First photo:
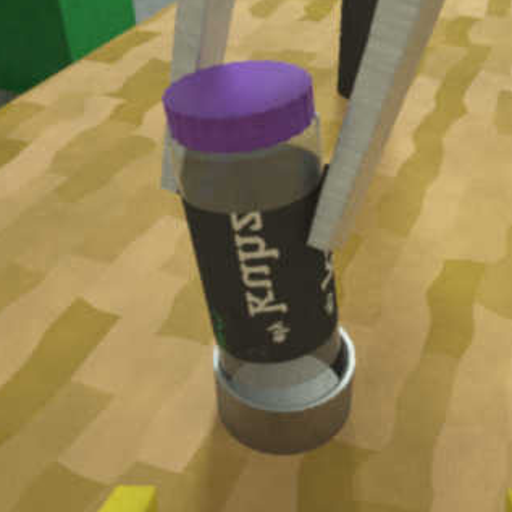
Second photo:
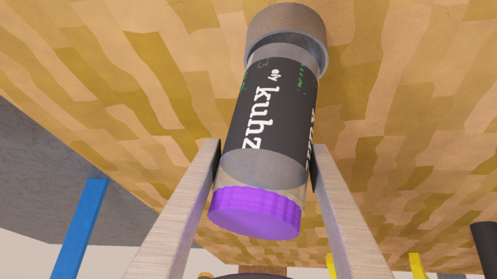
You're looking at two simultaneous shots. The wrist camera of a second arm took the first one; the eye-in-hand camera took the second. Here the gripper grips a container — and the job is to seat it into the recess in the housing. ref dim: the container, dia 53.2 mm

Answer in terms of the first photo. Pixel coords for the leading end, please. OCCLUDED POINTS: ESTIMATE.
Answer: [280, 347]
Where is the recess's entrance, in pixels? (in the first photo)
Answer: [284, 355]
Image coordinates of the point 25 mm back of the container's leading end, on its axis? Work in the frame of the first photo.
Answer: [273, 303]
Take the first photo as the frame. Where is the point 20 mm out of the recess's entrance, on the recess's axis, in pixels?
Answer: [284, 322]
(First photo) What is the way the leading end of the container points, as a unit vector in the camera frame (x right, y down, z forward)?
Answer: [0.08, 0.80, 0.59]
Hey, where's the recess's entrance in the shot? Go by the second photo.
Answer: [285, 64]
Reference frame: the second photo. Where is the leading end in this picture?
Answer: [283, 69]
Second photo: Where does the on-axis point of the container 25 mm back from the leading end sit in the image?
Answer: [278, 95]
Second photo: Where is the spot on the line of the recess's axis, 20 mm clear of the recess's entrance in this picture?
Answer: [285, 84]
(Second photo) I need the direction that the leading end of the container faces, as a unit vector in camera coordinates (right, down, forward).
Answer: [0.20, -0.84, 0.51]
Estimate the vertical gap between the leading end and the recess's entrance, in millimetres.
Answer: 4.6 mm
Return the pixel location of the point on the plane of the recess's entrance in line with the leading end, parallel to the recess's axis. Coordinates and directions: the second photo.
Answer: [283, 65]
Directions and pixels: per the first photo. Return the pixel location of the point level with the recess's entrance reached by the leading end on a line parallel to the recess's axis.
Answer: [280, 354]
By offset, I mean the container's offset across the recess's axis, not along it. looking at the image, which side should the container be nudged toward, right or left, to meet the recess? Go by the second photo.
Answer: right
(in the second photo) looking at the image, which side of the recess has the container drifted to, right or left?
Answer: left
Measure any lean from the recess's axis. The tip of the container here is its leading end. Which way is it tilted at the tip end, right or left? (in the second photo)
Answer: right
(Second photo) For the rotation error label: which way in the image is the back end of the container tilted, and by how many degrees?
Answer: Left, 7.6°
